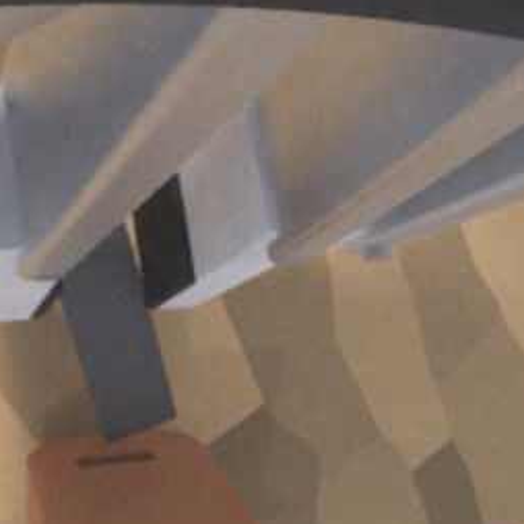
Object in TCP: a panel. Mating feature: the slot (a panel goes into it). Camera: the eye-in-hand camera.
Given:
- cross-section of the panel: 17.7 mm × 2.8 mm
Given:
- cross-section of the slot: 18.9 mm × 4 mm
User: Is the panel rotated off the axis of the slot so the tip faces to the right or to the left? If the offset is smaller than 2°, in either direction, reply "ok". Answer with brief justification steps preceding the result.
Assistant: Tip at x=140, y=428
30 mm back along its center line: x=108, y=315
If it were straight, that would be at x=146, y=305
The difference has a component of 37.8 px to the left
At about 4.63 px/mm, that's 37.8 / 4.63 = 8.2 mm
Its back end leans asin(8.2 / 30) = 16° that way, so its tip points to the right
=> Right

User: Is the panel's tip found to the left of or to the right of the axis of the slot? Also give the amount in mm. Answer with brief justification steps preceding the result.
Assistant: Tip at x=140, y=428, slot at x=115, y=459
Gap along the axis ≈ 8.3 mm
Pushed straight in, it lands at x=138, y=459
Its miss has a component of 22.8 px to the right
Scale that way ≈ 4.19 px/mm
Offset = 22.8 / 4.19 = 5.4 mm
=> Right, 5.4 mm

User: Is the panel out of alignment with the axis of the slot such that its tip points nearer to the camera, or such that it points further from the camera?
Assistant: Further

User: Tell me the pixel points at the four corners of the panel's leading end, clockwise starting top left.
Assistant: x=103, y=438, x=173, y=412, x=177, y=417, x=106, y=445
